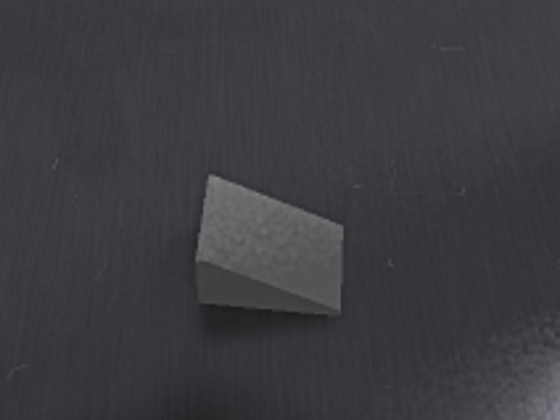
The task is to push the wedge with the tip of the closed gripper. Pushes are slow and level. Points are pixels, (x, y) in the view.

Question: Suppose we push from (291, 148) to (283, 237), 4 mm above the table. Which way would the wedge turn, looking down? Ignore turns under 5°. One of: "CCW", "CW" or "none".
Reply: CW
